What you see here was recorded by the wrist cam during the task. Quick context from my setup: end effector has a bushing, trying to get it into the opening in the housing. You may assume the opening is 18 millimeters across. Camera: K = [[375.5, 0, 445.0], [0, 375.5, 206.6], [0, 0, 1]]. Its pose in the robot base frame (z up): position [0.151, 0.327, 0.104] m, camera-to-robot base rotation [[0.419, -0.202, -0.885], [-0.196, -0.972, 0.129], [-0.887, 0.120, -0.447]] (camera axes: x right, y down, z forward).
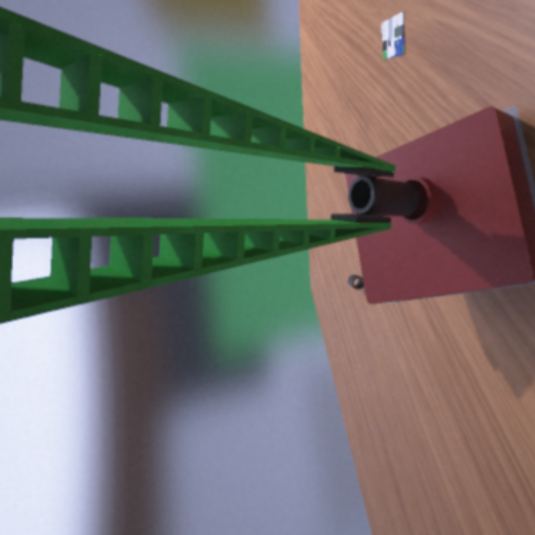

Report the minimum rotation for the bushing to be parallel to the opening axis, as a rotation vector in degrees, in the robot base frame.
[3, -1, -2]
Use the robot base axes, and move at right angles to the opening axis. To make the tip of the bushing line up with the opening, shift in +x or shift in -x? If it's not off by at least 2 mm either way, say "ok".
+x
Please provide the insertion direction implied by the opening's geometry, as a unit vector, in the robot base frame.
[-0.49, 0.00, -0.87]
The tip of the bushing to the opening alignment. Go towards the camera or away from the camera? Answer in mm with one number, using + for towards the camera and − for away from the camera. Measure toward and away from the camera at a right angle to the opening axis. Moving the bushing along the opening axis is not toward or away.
+4
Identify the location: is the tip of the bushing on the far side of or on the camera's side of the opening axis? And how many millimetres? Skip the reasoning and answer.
4 mm to the far side
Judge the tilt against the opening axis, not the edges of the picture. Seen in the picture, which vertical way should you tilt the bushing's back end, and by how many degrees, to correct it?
Down, 4°
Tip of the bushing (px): (404, 199)
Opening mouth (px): (412, 199)
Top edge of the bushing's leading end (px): (405, 182)
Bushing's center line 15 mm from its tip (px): (381, 196)
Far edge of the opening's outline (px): (396, 199)
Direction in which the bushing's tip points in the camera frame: [0.56, 0.06, 0.82]
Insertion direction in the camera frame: [0.57, -0.01, 0.82]
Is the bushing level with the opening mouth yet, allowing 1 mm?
Yes
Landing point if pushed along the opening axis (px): (405, 199)
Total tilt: 4°
